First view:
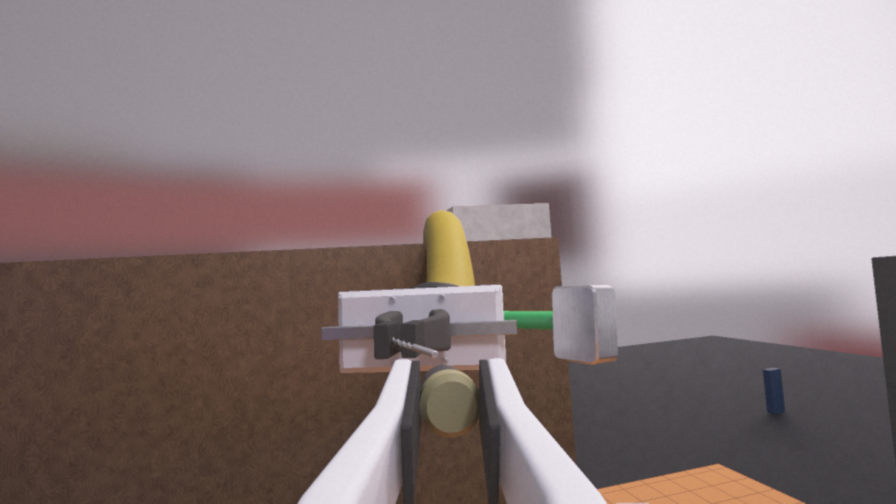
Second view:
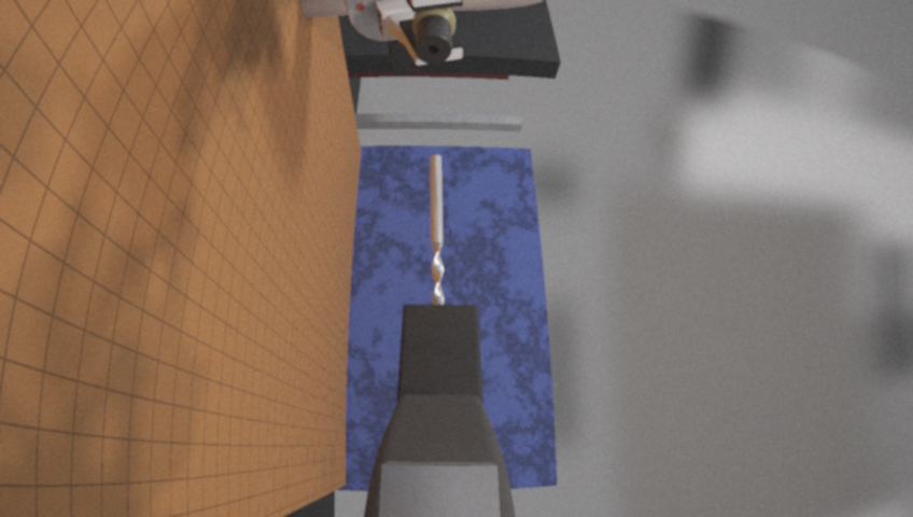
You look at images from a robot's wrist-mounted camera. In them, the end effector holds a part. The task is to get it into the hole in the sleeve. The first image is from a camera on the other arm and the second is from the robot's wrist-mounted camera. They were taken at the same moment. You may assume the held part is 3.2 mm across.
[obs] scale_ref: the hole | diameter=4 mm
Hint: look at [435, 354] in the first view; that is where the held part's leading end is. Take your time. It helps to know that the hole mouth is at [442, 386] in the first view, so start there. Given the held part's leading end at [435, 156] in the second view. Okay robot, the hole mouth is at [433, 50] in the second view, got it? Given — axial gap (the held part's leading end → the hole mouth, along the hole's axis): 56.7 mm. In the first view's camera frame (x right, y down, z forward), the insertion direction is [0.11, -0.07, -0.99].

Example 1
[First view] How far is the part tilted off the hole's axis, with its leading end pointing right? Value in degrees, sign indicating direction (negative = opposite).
19
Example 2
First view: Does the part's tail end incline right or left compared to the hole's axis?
left
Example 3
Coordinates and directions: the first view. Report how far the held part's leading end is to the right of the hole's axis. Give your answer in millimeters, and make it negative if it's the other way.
3
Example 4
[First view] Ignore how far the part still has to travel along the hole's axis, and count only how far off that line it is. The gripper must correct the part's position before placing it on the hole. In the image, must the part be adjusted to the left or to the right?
To the left
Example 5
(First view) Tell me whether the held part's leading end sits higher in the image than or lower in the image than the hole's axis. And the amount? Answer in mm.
2 mm higher
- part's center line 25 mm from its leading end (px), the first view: [414, 347]
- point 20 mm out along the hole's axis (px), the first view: [437, 374]
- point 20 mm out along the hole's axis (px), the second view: [432, 82]
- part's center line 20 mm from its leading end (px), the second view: [436, 225]
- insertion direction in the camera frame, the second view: [-0.02, -0.87, 0.50]
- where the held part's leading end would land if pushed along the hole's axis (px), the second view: [437, 44]
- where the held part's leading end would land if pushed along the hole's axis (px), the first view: [450, 381]
